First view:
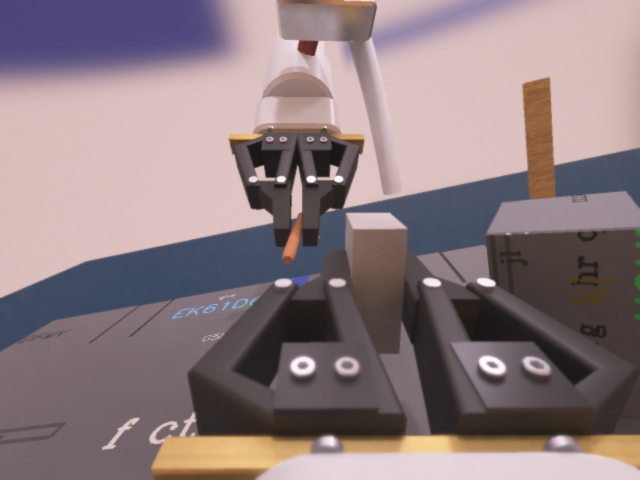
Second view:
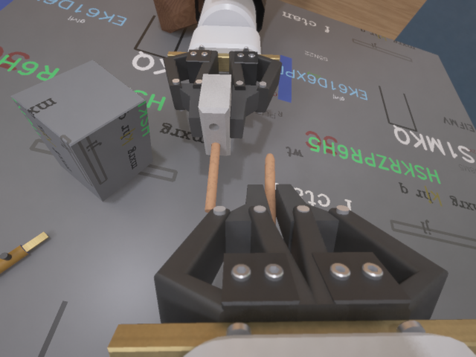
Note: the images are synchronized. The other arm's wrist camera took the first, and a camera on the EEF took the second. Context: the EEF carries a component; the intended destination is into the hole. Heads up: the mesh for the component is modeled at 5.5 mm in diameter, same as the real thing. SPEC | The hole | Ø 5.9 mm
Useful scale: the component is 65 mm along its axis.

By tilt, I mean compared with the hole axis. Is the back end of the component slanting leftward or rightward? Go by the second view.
It slants leftward.
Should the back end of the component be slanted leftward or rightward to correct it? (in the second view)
It should be slanted rightward.
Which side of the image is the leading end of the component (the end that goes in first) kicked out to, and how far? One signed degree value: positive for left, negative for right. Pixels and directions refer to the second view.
-3°
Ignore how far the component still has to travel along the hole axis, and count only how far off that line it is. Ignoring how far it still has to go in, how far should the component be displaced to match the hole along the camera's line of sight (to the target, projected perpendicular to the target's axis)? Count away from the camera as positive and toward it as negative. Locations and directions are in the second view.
-10.5 mm
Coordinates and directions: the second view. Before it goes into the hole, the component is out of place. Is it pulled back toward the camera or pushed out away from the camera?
Pushed out
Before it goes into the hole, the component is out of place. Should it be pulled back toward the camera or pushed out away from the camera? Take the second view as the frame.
Pulled back
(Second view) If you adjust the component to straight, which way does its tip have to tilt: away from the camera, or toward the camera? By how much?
Toward the camera, 6 degrees
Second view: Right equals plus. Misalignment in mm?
32.2 mm
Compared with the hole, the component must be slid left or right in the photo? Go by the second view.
Left
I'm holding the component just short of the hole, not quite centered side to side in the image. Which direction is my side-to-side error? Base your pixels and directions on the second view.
Rightward.
